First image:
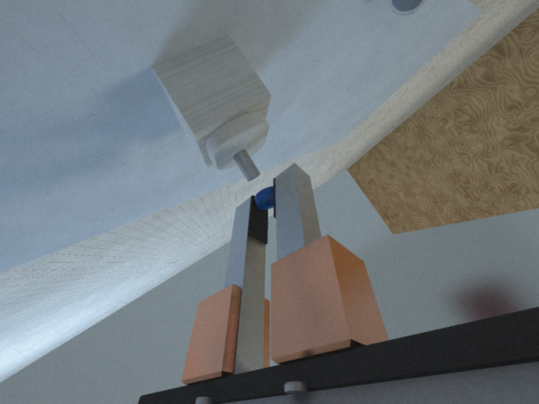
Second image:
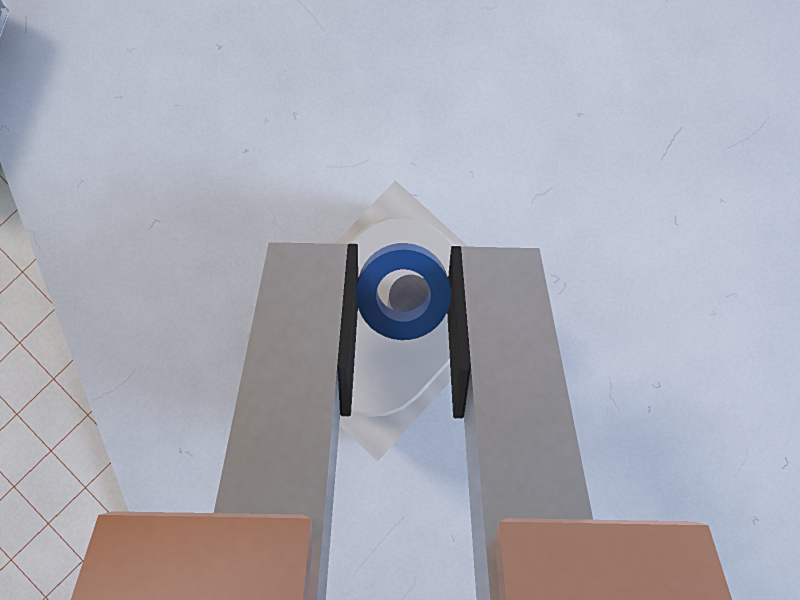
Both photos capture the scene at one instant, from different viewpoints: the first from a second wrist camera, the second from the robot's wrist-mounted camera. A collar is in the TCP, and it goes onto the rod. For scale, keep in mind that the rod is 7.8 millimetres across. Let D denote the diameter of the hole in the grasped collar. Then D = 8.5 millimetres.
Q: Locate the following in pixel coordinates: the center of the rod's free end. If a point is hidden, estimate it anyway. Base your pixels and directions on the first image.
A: (254, 177)

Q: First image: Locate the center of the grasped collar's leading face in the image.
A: (268, 193)

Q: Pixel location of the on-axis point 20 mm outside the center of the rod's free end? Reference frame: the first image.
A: (274, 210)

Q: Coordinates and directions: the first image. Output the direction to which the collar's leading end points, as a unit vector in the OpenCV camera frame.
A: [-0.32, -0.85, 0.41]

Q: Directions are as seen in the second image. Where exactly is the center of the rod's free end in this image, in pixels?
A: (411, 296)

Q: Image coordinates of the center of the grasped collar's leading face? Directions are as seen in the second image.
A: (403, 287)

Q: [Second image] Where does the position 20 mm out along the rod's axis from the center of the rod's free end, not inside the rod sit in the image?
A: (417, 280)

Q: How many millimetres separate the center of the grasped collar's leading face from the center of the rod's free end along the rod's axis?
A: 11.2 mm

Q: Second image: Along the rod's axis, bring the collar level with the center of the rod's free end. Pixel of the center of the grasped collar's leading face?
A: (400, 295)

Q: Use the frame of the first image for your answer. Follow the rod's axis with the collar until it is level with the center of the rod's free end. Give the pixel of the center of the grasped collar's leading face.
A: (256, 175)

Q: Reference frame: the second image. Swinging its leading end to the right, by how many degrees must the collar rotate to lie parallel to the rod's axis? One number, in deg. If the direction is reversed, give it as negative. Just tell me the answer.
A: -2

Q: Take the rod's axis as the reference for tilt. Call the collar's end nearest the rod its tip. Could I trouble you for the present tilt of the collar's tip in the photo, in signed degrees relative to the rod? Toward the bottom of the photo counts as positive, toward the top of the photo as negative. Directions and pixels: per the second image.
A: -23°

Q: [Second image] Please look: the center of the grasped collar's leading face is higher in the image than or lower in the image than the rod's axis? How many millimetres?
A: higher, 0.2 mm

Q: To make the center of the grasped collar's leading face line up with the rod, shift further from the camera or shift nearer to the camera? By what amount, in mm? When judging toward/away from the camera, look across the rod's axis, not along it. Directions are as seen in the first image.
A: further, 0.8 mm

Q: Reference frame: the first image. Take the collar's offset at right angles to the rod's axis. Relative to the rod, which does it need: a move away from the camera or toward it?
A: away
